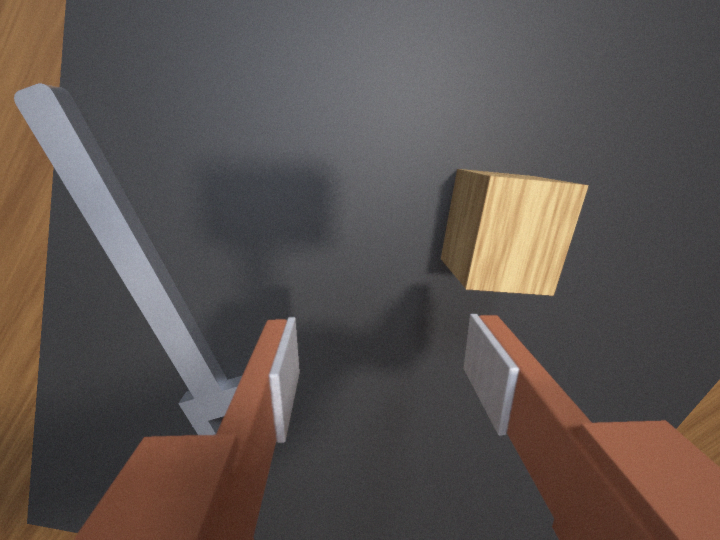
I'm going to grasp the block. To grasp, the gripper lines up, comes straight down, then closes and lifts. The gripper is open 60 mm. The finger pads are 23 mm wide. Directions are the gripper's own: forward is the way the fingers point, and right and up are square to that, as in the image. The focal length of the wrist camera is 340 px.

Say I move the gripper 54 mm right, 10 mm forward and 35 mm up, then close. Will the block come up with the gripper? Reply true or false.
false

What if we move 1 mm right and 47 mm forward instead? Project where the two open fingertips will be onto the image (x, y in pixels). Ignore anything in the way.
(312, 291) and (436, 289)

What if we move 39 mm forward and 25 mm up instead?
(305, 244) and (442, 243)

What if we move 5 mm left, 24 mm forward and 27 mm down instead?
(297, 368) and (431, 364)

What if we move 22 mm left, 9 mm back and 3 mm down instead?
(225, 371) and (407, 367)
